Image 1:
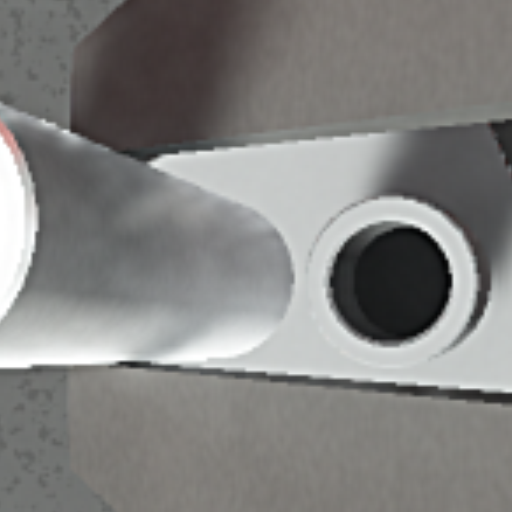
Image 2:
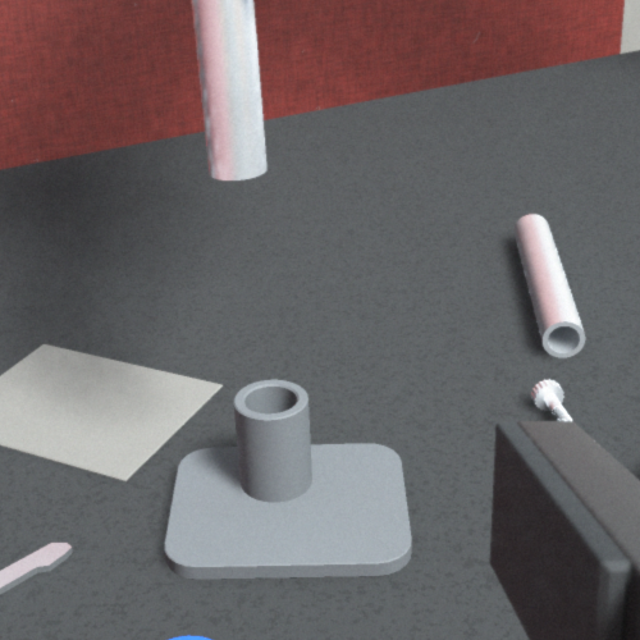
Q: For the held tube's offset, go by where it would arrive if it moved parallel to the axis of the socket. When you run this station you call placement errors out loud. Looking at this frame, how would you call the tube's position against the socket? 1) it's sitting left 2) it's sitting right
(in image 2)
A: 1
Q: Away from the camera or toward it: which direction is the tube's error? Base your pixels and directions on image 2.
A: Toward the camera.
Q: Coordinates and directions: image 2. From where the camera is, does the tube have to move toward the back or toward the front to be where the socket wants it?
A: back
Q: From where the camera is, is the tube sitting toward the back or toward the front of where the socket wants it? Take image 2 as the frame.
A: front
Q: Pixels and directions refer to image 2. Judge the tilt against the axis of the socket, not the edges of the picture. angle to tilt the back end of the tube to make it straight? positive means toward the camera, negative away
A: +2°
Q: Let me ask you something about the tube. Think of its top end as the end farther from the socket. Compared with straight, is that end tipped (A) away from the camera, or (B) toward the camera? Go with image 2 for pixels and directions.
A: A
